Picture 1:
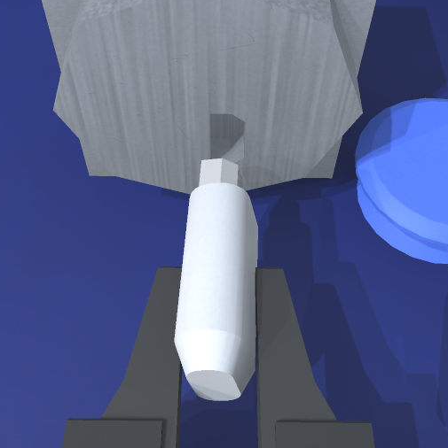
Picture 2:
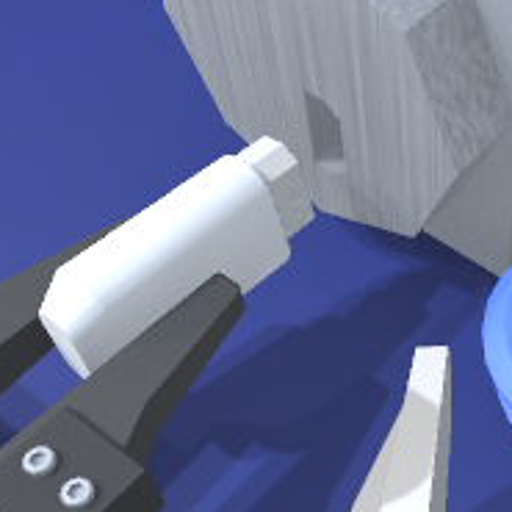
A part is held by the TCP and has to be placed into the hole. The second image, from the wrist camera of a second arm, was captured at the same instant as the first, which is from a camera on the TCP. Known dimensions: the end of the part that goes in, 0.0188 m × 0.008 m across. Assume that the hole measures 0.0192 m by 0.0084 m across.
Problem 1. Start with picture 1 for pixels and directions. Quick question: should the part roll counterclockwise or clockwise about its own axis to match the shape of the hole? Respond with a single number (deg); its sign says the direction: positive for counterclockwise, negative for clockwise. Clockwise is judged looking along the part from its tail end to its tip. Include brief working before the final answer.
Across its tip, its midline runs from (210, 184) to (243, 181)
Matched to the hole, that would run from (210, 182) to (243, 184)
So it's rolled about 12° counterclockwise
So: -12

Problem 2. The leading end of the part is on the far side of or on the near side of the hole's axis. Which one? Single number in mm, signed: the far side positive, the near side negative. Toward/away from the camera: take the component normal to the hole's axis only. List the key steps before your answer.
Picture 1: tip at (226, 183), hole at (227, 140)
Picture 2: tip at (293, 182), hole at (326, 136)
Let g be the gap along the axis, d the offset away from picture 1's camera, and s the offset to the right in picture 1
s ≈ -0.1 mm
In picture 1 it looks 10.1 mm out along the axis: 0.77 g + 0.64 d = 10.1
In picture 2 it looks 2.5 mm across the axis (down is positive): 0.6 d + 0.8 s = 2.5
Solving: g = 9.5 mm, d = 4.3 mm
So: +4.3

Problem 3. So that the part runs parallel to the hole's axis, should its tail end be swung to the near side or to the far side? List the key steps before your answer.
Tip at (226, 183)
30 mm back along its center line: (219, 295)
If it were straight, that would be at (226, 298)
The difference has a component of 3.3 px to the near side
At about 2.1 px/mm, that's 3.3 / 2.1 = 1.6 mm
Its tail end leans asin(1.6 / 30) = 3° that way, so its tip points to the far side
So: Far side

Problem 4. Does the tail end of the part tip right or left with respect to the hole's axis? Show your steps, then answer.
Tip at (226, 183)
30 mm back along its center line: (219, 295)
If it were straight, that would be at (226, 298)
The difference has a component of 6.7 px left
At about 4.77 px/mm, that's 6.7 / 4.77 = 1.4 mm
Its tail end leans asin(1.4 / 30) = 3° that way, so its tip points right
So: Left
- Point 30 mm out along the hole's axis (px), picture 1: (227, 248)
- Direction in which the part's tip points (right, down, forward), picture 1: [0.06, -0.78, 0.62]
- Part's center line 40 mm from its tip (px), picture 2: (115, 313)
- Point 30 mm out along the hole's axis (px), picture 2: (208, 236)
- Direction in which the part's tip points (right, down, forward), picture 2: [0.62, -0.59, 0.52]
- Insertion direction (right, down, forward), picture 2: [0.59, -0.64, 0.50]
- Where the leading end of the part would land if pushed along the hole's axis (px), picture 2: (328, 152)
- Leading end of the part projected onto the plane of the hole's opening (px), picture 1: (227, 151)
